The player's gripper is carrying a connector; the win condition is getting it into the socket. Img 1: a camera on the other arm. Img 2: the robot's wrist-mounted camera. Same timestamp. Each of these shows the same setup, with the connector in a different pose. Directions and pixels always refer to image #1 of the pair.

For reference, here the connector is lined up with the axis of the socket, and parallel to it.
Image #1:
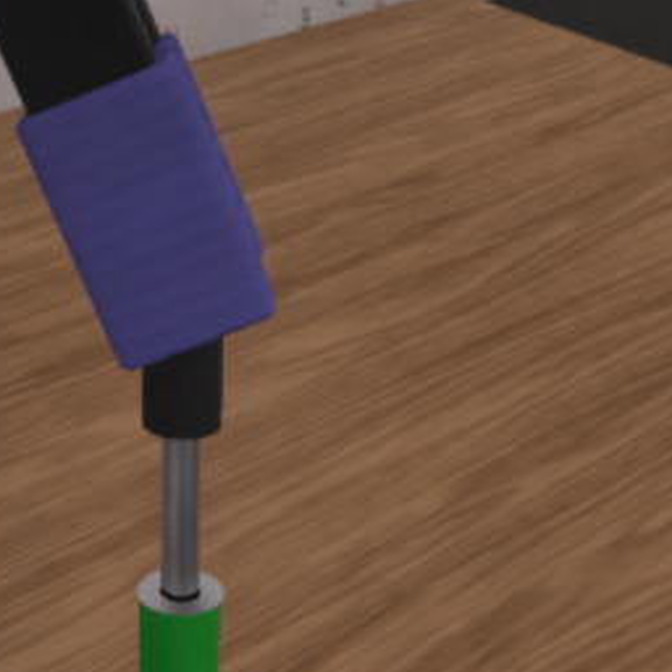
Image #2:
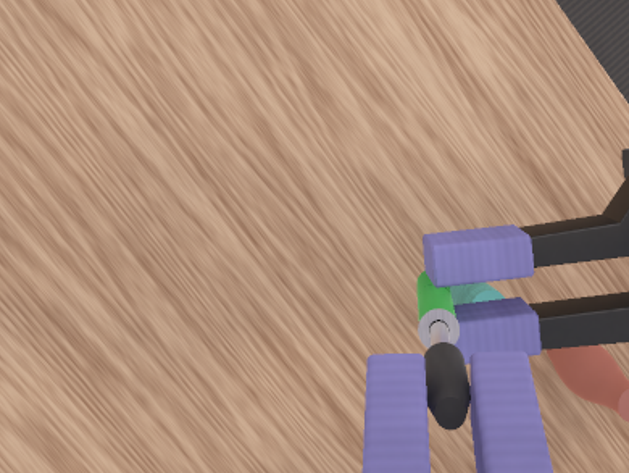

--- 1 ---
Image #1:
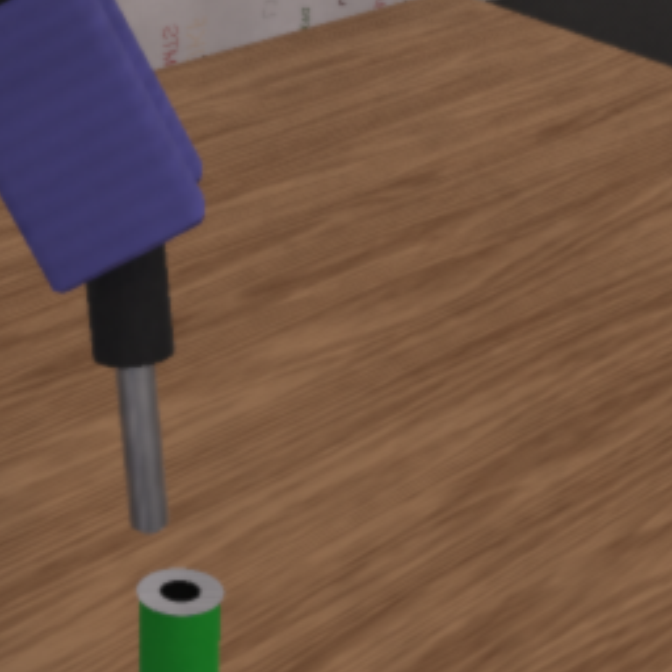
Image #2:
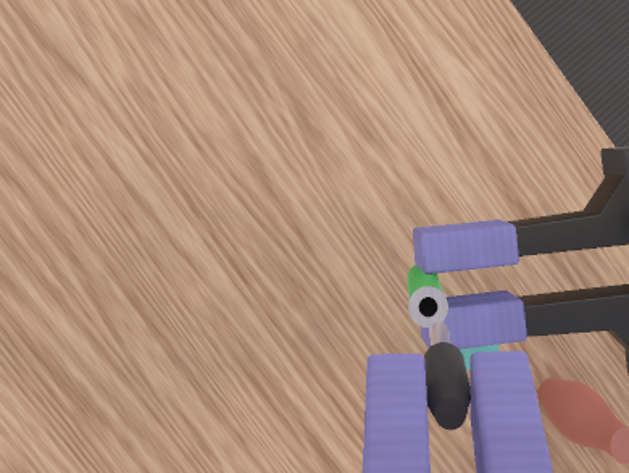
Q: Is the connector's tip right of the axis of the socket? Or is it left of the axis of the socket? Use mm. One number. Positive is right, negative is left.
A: -3
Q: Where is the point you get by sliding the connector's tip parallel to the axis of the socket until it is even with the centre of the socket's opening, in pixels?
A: (149, 600)
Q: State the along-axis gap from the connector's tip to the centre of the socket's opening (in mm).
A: 8

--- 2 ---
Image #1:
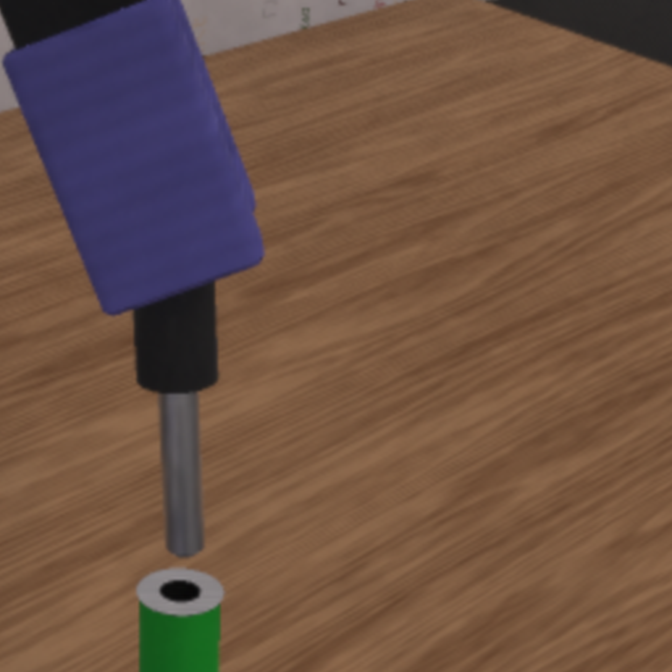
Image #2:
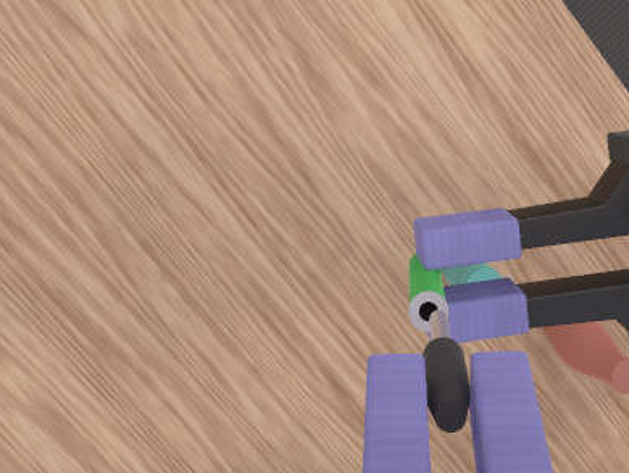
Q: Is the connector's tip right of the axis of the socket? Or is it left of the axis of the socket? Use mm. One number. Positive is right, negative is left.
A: 0
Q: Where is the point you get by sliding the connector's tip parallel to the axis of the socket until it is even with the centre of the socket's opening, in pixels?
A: (184, 601)
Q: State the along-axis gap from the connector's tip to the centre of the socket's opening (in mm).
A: 6
